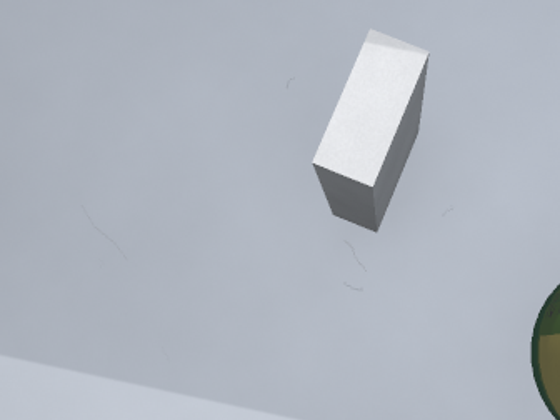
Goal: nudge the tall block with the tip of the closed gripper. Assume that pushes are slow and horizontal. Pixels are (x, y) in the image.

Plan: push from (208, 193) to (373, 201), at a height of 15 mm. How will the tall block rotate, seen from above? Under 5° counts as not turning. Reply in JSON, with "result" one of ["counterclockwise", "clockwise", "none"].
{"result": "counterclockwise"}
